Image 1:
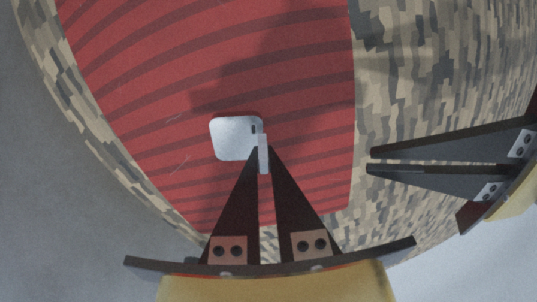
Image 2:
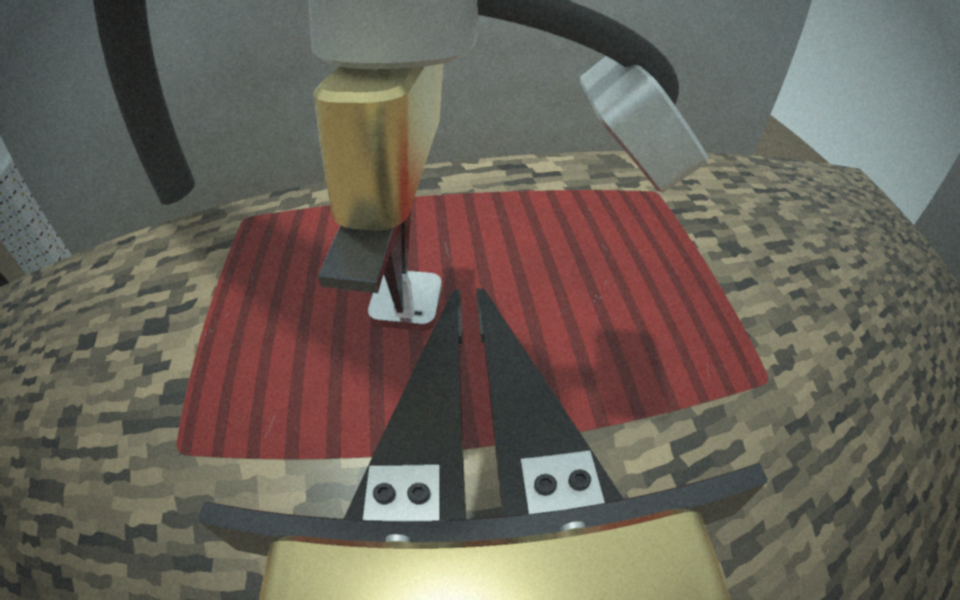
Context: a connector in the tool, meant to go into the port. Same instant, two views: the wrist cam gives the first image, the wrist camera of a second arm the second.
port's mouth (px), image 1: (253, 129)
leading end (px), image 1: (261, 134)
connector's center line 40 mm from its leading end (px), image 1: (263, 168)
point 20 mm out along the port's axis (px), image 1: (253, 144)
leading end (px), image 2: (406, 320)
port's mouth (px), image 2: (415, 313)
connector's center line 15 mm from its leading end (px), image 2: (403, 305)
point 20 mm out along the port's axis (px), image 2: (413, 293)
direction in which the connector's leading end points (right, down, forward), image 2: [-0.06, 0.62, 0.78]
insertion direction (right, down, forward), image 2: [-0.04, 0.62, 0.78]
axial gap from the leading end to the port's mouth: 0.2 mm
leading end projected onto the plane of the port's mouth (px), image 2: (406, 320)
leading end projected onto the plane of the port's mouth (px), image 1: (261, 134)
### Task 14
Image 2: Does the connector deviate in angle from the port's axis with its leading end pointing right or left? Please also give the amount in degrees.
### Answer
left, 1°
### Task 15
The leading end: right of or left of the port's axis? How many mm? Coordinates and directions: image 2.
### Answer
left, 6.9 mm
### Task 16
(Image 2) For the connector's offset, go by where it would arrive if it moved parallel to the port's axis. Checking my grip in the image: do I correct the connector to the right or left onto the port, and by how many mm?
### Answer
Right, 6.9 mm
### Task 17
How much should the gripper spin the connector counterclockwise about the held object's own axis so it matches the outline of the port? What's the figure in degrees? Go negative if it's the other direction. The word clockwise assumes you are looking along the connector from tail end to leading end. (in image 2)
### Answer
0
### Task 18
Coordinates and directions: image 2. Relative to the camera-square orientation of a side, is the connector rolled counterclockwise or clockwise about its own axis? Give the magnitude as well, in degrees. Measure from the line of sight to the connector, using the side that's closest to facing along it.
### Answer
clockwise, 18°
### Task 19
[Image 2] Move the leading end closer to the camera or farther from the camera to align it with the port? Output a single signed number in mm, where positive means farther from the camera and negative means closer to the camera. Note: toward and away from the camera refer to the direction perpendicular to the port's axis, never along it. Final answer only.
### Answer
4.6
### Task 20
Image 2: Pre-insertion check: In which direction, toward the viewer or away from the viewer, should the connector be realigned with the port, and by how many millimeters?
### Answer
Away from the viewer, 4.6 mm
